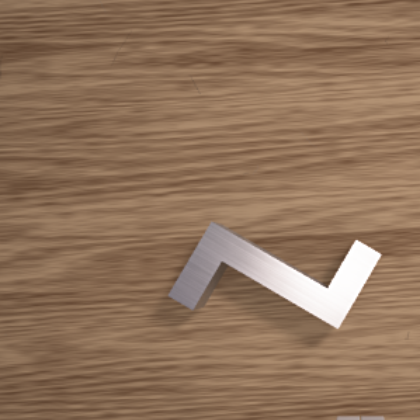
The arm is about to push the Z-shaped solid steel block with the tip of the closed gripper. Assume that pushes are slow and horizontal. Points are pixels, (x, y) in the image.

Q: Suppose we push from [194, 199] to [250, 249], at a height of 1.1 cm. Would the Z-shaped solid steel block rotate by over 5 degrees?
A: No
